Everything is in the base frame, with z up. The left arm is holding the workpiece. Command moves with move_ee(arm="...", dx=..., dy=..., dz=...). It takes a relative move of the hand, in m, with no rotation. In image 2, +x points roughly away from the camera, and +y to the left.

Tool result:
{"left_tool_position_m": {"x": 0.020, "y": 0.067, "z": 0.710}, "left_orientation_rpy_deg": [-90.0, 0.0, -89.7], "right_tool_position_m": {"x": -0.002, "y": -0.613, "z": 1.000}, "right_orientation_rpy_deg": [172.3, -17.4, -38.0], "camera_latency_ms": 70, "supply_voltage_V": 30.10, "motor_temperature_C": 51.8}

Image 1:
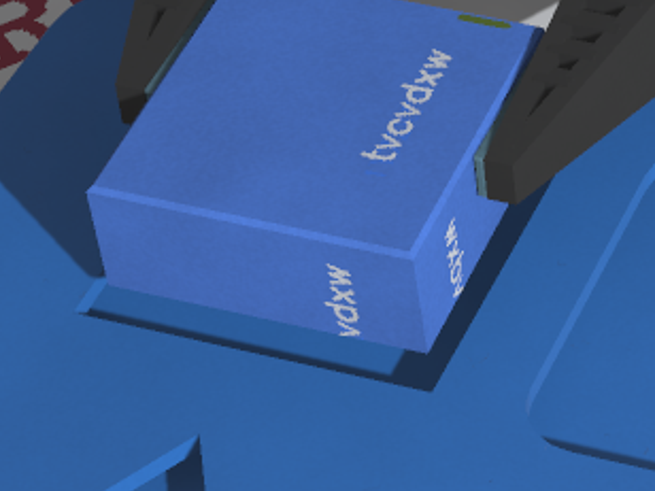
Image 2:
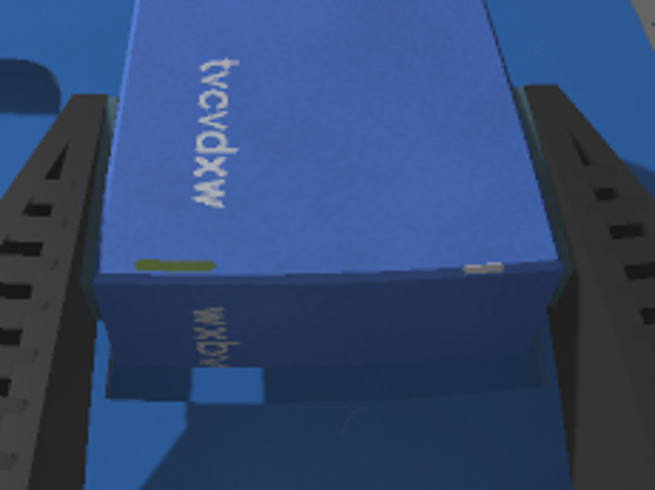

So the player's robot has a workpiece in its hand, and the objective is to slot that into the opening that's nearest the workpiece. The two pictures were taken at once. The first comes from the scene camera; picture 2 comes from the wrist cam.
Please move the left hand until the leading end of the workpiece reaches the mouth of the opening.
move_ee(arm="left", dx=0.001, dy=-0.001, dz=-0.004)
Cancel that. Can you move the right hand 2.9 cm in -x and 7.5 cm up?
move_ee(arm="right", dx=-0.029, dy=0.000, dz=0.075)
